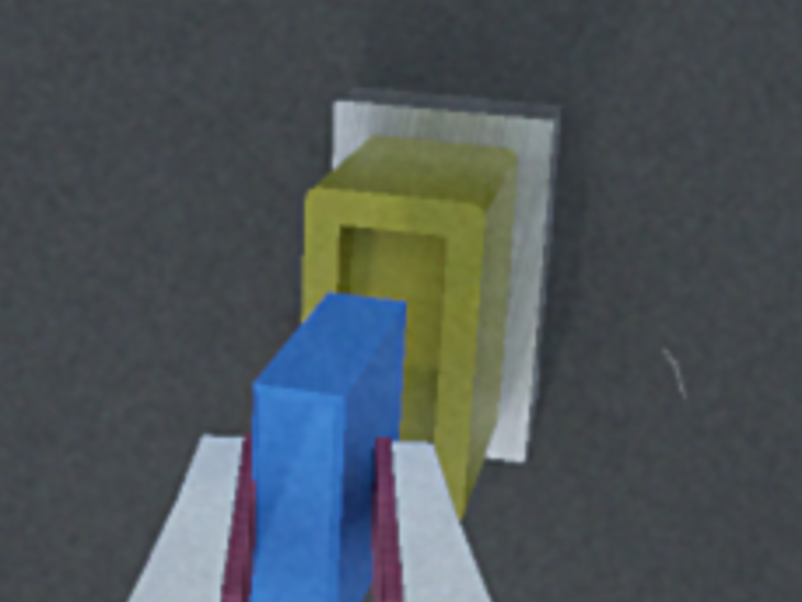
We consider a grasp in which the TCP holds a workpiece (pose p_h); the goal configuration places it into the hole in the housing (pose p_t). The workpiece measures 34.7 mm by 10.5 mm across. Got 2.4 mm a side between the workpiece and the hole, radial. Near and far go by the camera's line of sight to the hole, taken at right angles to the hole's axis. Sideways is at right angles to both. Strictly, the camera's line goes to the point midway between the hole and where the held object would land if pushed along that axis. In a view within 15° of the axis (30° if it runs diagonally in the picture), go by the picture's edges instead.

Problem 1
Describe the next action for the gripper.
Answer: Move the workpiece 2.0 mm nearer to the camera. Then slide it straight in.

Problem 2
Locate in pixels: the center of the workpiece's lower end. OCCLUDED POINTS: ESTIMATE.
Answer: (363, 414)

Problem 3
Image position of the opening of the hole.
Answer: (386, 362)

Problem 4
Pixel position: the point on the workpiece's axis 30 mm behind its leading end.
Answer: (300, 518)

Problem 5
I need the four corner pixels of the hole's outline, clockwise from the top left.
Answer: (339, 224), (447, 236), (430, 491), (330, 476)

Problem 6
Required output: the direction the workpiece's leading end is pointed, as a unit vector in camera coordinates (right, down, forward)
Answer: [0.27, -0.27, 0.93]

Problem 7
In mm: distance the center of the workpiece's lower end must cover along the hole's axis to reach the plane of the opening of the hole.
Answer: 13.7 mm

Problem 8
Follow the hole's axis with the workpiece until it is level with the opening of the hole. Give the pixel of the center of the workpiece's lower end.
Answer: (386, 376)

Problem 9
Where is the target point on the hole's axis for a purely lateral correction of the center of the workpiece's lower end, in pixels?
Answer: (363, 399)
